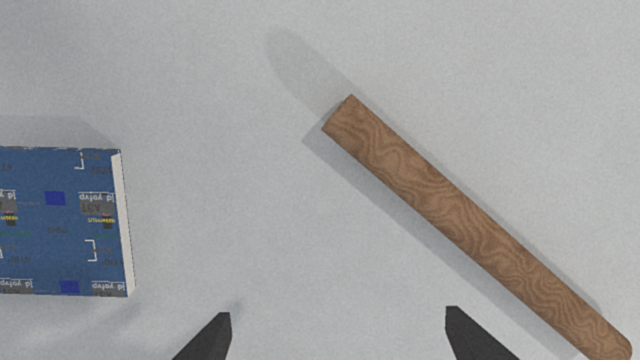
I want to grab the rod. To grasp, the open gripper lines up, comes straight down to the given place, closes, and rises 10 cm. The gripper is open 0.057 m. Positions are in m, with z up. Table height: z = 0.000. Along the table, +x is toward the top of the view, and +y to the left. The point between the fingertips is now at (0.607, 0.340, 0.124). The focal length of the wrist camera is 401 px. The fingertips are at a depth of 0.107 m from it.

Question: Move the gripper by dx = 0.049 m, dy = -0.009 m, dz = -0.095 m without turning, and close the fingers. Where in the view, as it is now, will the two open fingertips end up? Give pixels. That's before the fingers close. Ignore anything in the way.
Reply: (292, 107) and (416, 101)

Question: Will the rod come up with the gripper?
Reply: No.

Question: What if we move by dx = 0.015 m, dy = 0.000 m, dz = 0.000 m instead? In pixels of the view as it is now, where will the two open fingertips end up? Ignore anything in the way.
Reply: (227, 273) and (450, 266)

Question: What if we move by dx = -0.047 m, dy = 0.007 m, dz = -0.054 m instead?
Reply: (250, 339) and (383, 335)

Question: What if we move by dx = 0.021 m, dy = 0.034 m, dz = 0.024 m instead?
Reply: (27, 303) and (314, 295)

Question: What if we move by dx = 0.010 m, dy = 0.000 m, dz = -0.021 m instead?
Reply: (244, 255) and (428, 249)

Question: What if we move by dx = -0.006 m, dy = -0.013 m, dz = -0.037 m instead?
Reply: (292, 275) and (450, 270)

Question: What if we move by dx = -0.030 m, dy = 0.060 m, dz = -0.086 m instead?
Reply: (154, 267) and (267, 264)
